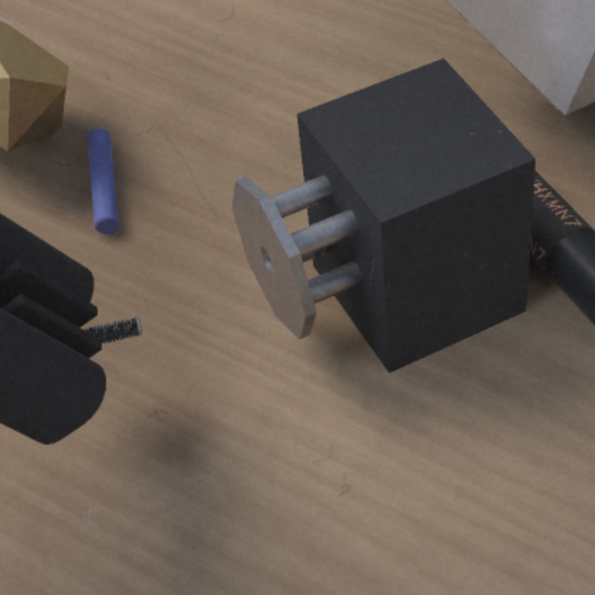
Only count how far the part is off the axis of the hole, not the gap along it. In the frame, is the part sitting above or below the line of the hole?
Below
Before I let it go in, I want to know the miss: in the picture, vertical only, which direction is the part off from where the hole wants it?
Down
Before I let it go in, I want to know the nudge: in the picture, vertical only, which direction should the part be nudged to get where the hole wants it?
Up
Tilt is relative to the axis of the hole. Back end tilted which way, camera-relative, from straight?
Away from the camera.
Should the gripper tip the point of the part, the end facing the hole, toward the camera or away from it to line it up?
Away from it
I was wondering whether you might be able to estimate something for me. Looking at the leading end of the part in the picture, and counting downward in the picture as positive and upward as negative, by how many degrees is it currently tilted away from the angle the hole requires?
+10°
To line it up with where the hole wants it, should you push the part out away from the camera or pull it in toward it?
Push out
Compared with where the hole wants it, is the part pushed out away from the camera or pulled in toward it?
Pulled in
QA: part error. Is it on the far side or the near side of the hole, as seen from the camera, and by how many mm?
Near side, 8.7 mm
